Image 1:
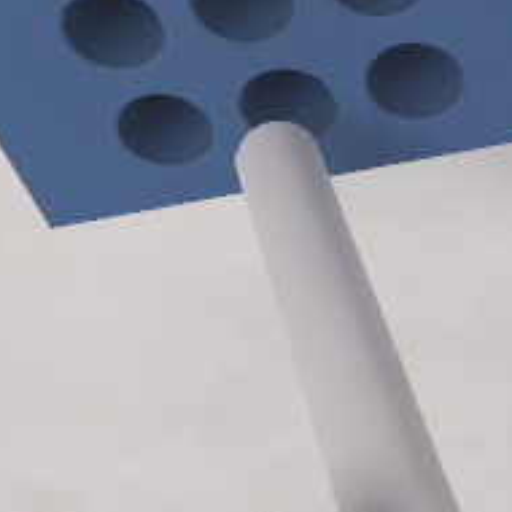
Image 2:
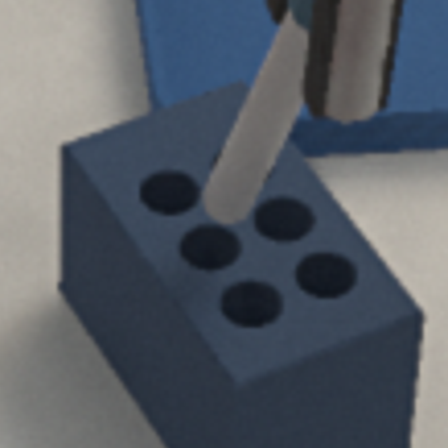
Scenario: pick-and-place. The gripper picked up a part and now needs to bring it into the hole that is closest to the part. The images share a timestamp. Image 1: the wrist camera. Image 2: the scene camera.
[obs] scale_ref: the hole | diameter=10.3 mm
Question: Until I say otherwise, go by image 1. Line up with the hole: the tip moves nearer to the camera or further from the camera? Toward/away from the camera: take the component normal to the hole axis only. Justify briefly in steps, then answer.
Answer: Image 1: tip at (275, 152), hole at (288, 108)
Image 2: tip at (225, 203), hole at (209, 246)
Let g be the gap along the axis, d the offset away from image 1's camera, and s the offset to the right in image 1
s ≈ -0.6 mm
In image 1 it looks 4.5 mm out along the axis: 0.65 g + 0.76 d = 4.5
In image 2 it looks 2.3 mm across the axis (right is positive): -1.0 d + 0.08 s = 2.3
Solving: g = 9.7 mm, d = -2.3 mm
Answer: further
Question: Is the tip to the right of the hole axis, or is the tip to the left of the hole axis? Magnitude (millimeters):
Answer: left, 0.6 mm
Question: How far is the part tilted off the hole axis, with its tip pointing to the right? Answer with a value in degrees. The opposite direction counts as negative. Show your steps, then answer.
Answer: Tip at (275, 152)
30 mm back along its center line: (344, 353)
If it were straight, that would be at (231, 395)
The difference has a component of 103.2 px to the right
At about 12.24 px/mm, that's 103.2 / 12.24 = 8.4 mm
Its rear end leans asin(8.4 / 30) = 16° that way, so its tip points to the left
Answer: -16
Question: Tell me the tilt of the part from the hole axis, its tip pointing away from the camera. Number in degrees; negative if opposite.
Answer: 10
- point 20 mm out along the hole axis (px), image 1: (264, 243)
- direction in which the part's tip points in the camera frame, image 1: [-0.31, -0.49, 0.82]
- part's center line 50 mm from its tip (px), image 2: (298, 51)
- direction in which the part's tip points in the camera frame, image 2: [-0.22, 0.52, 0.82]
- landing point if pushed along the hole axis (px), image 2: (223, 244)
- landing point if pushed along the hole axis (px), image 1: (286, 91)
